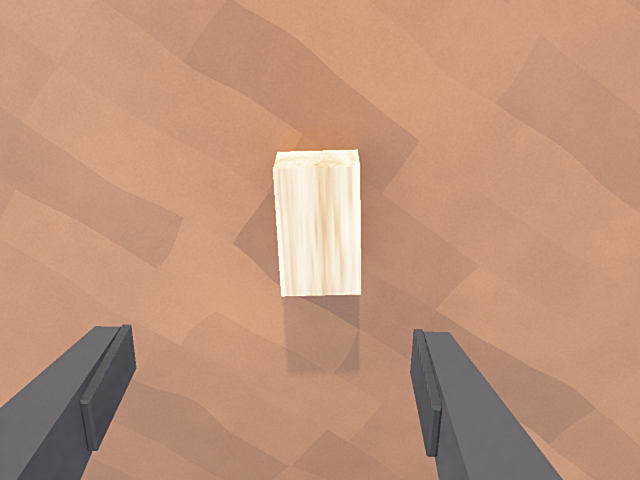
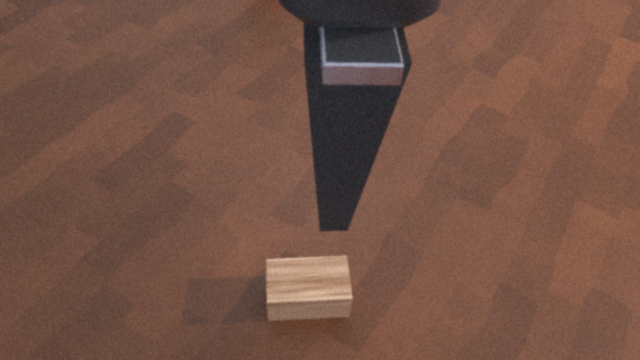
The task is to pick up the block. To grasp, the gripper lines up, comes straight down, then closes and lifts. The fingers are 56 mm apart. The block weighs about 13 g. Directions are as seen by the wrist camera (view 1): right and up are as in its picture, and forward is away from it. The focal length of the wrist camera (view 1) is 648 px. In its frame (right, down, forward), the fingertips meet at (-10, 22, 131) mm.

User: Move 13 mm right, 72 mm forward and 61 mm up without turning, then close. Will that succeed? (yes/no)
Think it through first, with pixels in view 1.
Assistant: Open fingertips: (242, 113) and (421, 116)
Their height above the table: 6 mm
Way in: clear.
Between the pads: nothing. They close 7 mm to the side of it.
Answer: no

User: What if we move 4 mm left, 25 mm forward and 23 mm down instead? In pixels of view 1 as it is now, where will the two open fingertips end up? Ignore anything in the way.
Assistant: (146, 423) and (379, 428)

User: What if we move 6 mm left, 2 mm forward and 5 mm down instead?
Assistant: (109, 368) and (381, 373)
